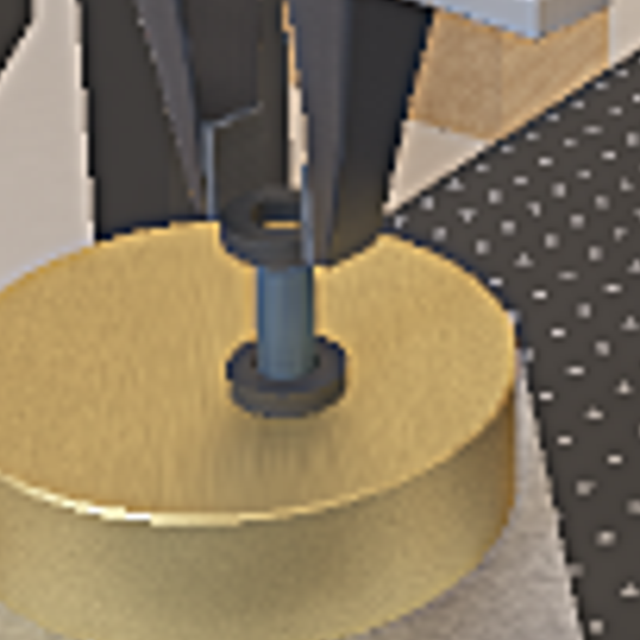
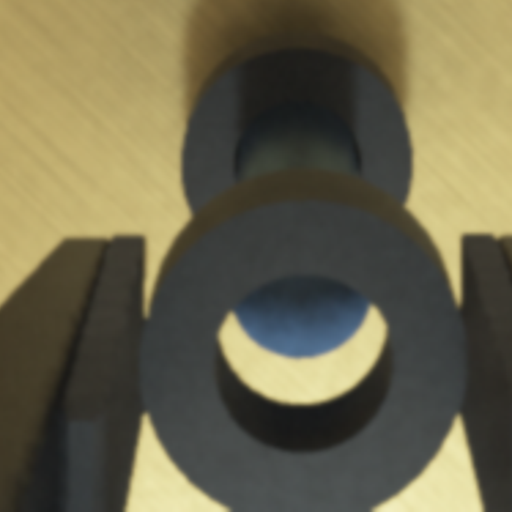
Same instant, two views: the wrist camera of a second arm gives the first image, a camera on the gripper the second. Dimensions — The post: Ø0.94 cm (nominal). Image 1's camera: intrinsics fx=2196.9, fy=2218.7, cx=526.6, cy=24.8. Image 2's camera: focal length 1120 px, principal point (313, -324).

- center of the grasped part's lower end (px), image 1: (283, 239)
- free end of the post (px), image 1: (283, 260)
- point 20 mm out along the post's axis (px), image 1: (279, 140)
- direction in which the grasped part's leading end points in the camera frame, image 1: [-0.01, 0.93, 0.37]
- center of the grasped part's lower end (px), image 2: (302, 319)
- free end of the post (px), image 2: (301, 286)
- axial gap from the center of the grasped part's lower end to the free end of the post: 3.6 mm
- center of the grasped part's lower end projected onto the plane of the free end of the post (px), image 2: (301, 286)
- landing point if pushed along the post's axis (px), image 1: (283, 260)
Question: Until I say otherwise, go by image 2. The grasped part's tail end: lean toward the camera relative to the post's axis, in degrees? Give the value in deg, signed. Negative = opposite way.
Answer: 0
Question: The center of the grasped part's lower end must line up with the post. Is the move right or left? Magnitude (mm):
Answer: 0.0 mm
